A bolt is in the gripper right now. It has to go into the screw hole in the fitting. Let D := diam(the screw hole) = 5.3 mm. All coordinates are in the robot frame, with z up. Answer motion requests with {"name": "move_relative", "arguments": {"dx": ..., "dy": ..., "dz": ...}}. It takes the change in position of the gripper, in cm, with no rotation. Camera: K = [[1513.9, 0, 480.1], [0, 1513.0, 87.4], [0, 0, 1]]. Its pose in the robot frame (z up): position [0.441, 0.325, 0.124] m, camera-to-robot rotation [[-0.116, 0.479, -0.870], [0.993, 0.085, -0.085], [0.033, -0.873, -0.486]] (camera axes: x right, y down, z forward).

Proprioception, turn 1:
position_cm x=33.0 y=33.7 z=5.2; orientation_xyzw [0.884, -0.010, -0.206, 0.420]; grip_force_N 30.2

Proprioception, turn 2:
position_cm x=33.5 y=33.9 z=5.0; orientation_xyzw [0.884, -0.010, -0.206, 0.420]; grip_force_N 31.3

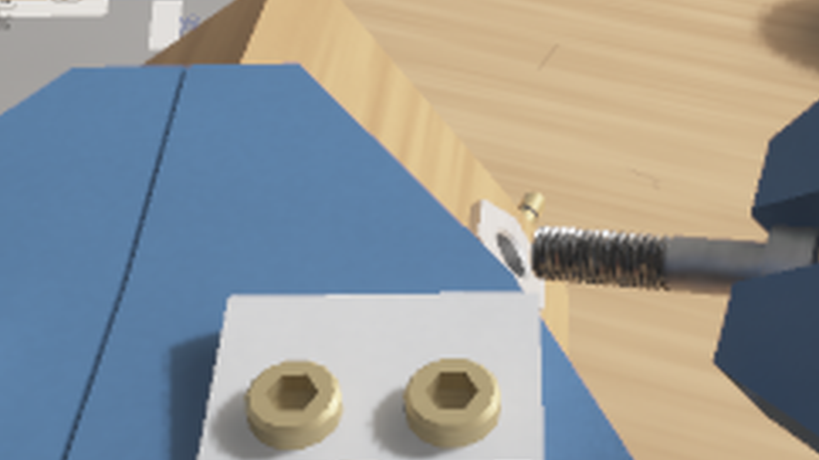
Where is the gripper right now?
x=33.5 y=33.9 z=5.0
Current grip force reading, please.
31.3 N
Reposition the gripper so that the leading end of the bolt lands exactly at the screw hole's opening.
{"name": "move_relative", "arguments": {"dx": -2.0, "dy": -0.4, "dz": -1.4}}
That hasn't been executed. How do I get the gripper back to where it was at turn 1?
{"name": "move_relative", "arguments": {"dx": -0.5, "dy": -0.2, "dz": 0.2}}
